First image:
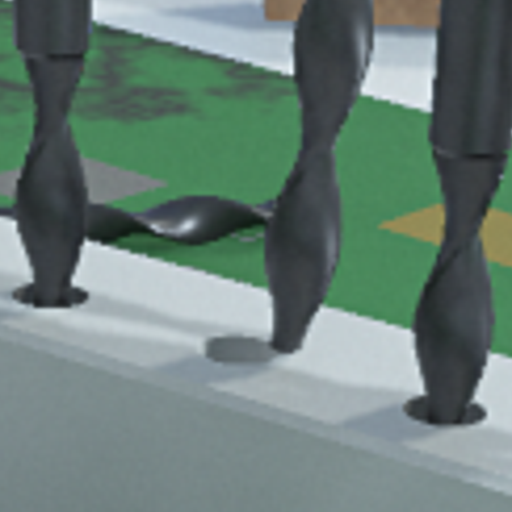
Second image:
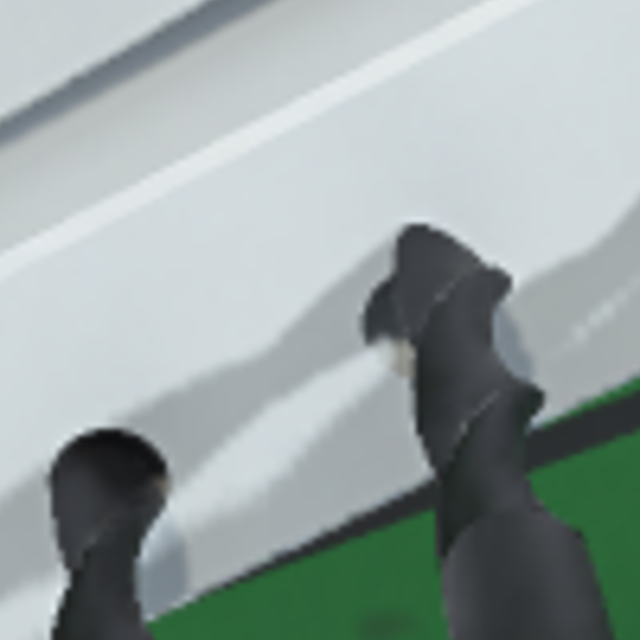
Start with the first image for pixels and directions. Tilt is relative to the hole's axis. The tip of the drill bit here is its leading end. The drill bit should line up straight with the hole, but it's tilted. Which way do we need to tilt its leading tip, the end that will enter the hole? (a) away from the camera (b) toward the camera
a

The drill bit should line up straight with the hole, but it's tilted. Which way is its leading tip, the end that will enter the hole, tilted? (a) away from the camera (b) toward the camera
b

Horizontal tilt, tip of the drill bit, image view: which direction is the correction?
Right

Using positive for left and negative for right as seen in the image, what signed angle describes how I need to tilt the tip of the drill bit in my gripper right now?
-5°

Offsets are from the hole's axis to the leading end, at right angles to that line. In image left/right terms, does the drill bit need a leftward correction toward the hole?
Yes

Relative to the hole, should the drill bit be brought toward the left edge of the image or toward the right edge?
It should be brought toward the left edge.

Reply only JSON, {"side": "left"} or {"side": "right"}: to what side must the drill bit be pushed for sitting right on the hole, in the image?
{"side": "left"}

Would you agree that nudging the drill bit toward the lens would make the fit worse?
No
